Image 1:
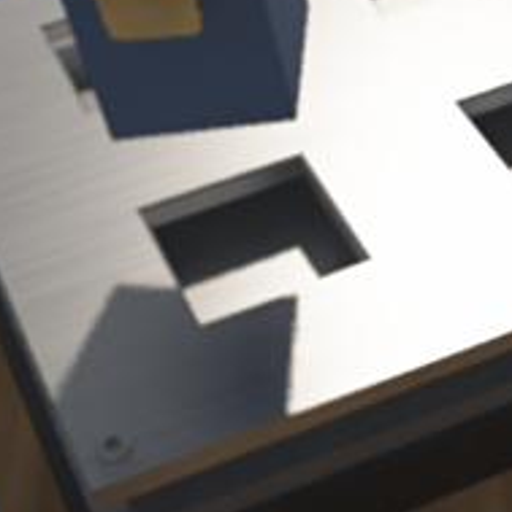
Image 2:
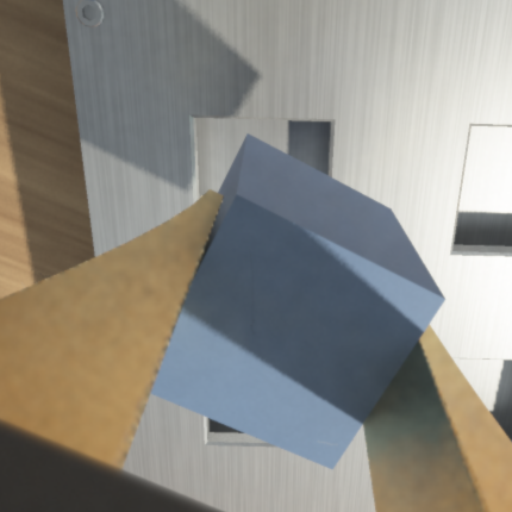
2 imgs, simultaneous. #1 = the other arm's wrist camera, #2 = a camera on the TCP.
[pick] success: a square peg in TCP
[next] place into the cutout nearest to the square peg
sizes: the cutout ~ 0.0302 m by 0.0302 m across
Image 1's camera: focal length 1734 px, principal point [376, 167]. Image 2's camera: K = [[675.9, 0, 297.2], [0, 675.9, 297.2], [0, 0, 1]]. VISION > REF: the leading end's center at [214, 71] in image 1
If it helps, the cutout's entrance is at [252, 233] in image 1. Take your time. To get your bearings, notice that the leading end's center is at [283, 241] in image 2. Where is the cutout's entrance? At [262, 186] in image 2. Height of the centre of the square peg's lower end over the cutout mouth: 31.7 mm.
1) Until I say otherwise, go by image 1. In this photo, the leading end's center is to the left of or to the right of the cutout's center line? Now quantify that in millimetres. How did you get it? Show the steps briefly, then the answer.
Leading end at [214, 71], cutout at [252, 233]
Gap along the axis ≈ 31.7 mm
Pushed straight in, it lands at [238, 215]
Its miss has a component of 11.7 px left
Scale that way ≈ 5.86 px/mm
Offset = 11.7 / 5.86 = 2.0 mm
Answer: Left, 2.0 mm

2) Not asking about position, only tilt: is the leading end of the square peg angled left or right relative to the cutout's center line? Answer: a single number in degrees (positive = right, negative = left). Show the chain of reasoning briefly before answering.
Leading end at [214, 71]
10 mm back along its center line: [199, 22]
If it were straight, that would be at [205, 21]
The difference has a component of 6.5 px left
At about 6.42 px/mm, that's 6.5 / 6.42 = 1.0 mm
Its rear end leans asin(1.0 / 10) = 6° that way, so its leading end points right
Answer: +6

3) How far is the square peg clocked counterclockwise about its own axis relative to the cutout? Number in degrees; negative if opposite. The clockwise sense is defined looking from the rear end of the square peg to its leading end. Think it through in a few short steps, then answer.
Across its leading end, its midline runs from [125, 81] to [304, 61]
Matched to the cutout, that would run from [128, 107] to [297, 37]
So it's rolled about 26° clockwise
Answer: -26

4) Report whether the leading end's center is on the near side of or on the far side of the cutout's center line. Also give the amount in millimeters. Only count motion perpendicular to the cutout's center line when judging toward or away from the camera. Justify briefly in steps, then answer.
Image 1: leading end at [214, 71], cutout at [252, 233]
Image 2: leading end at [283, 241], cutout at [262, 186]
Let g be the gap along the axis, d the offset away from image 1's camera, and s the offset to the right in image 1
s ≈ -2.0 mm
In image 1 it looks 26.7 mm out along the axis: 0.73 g + 0.68 d = 26.7
In image 2 it looks 5.4 mm across the axis (right is positive): 0.99 d - 0.13 s = 5.4
Solving: g = 31.7 mm, d = 5.2 mm
Answer: Far side, 5.2 mm

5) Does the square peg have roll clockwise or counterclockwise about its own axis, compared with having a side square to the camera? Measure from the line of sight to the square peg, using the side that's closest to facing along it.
Clockwise
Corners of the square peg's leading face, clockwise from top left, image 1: [137, 26], [310, 6], [298, 121], [111, 141]
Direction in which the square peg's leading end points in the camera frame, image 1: [0.17, 0.74, 0.66]
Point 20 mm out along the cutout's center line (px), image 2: [257, 219]
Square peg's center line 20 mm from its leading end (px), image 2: [285, 281]
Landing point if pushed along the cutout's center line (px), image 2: [286, 185]

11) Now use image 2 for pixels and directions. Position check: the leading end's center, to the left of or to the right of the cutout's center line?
Right

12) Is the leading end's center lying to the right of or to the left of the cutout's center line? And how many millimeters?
Right, 5.4 mm
